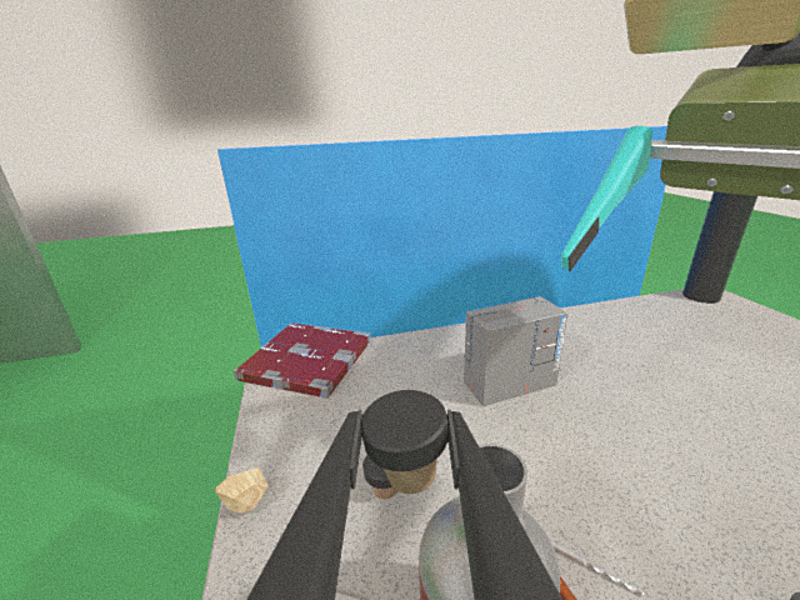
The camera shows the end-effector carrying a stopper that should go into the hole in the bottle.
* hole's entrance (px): (495, 467)
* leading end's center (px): (412, 472)
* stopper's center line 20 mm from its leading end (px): (406, 436)
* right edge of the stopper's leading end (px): (435, 473)
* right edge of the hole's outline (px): (524, 469)
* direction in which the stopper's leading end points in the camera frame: [0.12, 0.90, 0.42]
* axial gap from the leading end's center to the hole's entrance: 8 mm
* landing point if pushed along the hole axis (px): (412, 486)
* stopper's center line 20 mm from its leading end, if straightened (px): (410, 436)
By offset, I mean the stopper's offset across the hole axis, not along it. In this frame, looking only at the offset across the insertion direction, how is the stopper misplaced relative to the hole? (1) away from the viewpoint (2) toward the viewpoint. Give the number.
2
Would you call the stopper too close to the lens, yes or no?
Yes
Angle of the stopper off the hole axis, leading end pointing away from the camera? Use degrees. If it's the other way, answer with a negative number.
+1
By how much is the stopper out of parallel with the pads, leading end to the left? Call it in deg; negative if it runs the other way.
-7
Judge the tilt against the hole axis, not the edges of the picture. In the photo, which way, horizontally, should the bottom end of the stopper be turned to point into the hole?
Left
